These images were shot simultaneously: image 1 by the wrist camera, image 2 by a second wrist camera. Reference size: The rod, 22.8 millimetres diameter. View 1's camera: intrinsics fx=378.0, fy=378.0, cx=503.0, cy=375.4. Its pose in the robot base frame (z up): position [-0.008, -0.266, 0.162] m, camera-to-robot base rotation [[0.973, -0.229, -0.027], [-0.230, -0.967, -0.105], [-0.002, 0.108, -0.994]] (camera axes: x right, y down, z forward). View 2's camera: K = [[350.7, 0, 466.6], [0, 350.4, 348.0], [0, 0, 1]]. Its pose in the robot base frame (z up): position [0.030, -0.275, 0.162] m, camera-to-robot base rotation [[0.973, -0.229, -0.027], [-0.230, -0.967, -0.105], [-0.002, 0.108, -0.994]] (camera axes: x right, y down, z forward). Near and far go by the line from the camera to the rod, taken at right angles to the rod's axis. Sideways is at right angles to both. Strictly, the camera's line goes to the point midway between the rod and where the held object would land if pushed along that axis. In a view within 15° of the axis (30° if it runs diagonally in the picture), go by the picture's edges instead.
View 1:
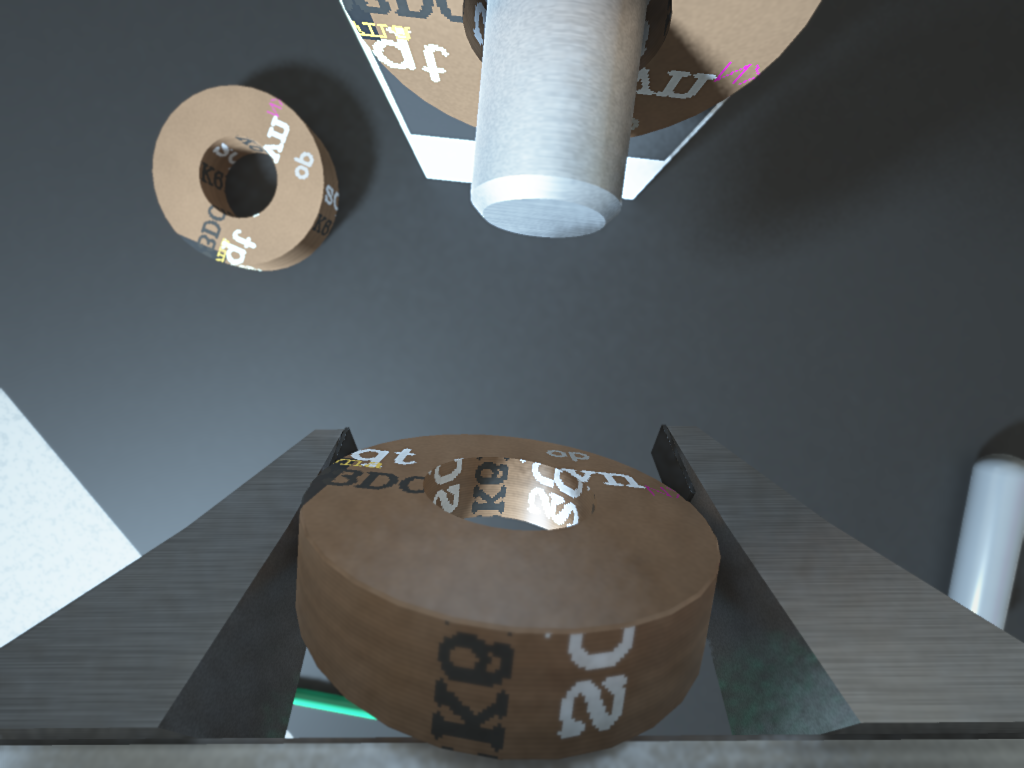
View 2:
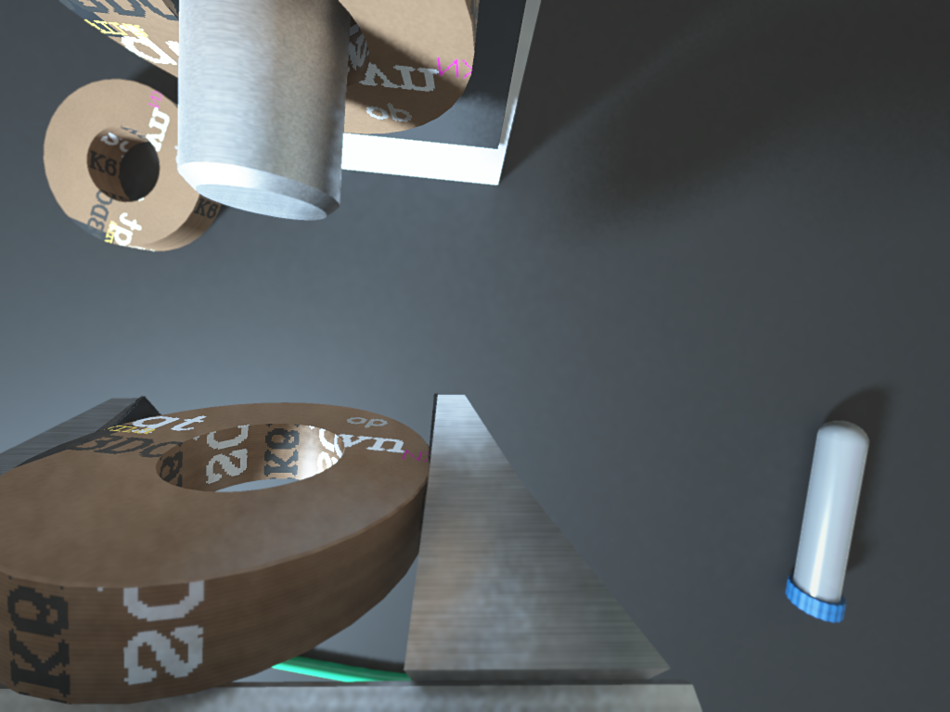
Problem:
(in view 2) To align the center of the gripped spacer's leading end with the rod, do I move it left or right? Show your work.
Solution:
Leading end at (261, 450), rod at (266, 204)
Gap along the axis ≈ 43.9 mm
Pushed straight on, it lands at (270, 208)
Its miss has a component of 4.3 px right
Scale that way ≈ 6.89 px/mm
Offset = 4.3 / 6.89 = 0.6 mm
=> left
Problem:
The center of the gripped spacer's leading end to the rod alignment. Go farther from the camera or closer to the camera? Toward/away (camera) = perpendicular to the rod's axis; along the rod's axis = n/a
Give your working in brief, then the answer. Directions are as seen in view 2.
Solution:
View 2: leading end at (261, 450), rod at (266, 204)
View 1: leading end at (509, 485), rod at (543, 220)
Let g be the gap along the axis, d the offset away from view 2's camera, and s the offset to the right in view 2
s ≈ 0.6 mm
In view 2 it looks 43.5 mm out along the axis: 0.98 g + 0.2 d = 43.5
In view 1 it looks -0.9 mm across the axis (right is positive): -0.56 d + 0.83 s = -0.9
Solving: g = 43.9 mm, d = 2.5 mm
=> closer
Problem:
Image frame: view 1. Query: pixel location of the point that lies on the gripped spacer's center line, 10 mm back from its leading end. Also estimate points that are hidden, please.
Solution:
(503, 539)
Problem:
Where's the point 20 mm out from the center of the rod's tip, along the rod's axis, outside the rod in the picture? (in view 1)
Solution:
(529, 349)
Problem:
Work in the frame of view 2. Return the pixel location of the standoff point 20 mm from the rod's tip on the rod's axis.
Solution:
(261, 324)
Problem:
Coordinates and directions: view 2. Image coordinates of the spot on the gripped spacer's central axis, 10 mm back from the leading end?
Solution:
(259, 500)
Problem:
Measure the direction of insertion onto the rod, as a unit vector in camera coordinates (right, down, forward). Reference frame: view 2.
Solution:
[0.10, -0.99, -0.11]
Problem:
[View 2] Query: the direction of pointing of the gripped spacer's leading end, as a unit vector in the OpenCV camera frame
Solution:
[0.10, -0.99, -0.11]
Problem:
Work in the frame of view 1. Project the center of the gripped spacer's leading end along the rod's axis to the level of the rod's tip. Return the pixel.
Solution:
(537, 224)
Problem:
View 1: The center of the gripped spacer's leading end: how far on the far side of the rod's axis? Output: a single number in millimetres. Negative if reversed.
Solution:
2.4
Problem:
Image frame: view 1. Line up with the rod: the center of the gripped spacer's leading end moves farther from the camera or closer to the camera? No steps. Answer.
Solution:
closer
